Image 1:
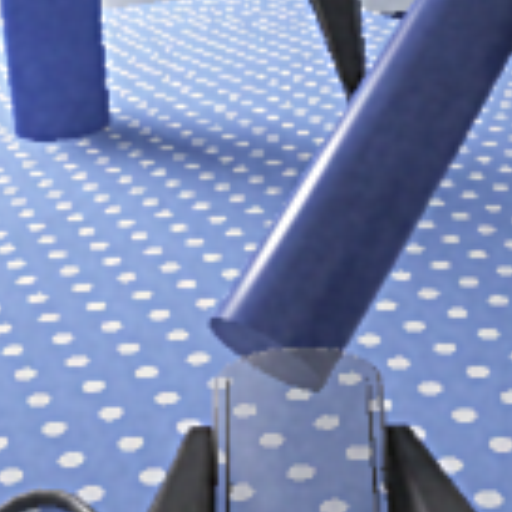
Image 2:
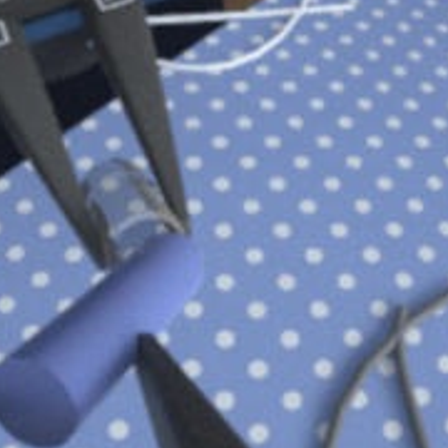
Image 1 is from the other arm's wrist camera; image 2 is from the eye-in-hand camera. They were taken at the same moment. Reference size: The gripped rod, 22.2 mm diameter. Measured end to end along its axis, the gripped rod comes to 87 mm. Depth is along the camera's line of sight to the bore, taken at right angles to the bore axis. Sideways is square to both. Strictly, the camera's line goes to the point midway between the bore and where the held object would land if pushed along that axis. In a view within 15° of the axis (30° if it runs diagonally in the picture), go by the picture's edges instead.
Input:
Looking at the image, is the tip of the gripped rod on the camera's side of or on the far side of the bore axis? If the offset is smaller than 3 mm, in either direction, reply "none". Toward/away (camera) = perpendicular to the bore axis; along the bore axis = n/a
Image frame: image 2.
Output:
Far side
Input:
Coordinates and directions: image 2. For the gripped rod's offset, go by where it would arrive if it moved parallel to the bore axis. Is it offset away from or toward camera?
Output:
Away
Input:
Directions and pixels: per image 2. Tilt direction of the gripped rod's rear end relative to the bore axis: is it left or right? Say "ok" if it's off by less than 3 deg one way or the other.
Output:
Left
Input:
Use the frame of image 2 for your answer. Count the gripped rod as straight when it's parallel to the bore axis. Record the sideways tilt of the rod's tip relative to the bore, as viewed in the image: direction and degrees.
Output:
Right, 28°
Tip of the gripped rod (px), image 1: (265, 355)
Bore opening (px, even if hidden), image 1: (297, 384)
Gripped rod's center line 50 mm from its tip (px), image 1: (402, 130)
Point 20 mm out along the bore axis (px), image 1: (293, 279)
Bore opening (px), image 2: (148, 251)
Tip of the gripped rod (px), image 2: (171, 265)
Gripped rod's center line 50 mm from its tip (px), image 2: (105, 332)
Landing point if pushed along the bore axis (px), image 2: (165, 256)
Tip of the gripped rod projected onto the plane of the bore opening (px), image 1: (265, 394)
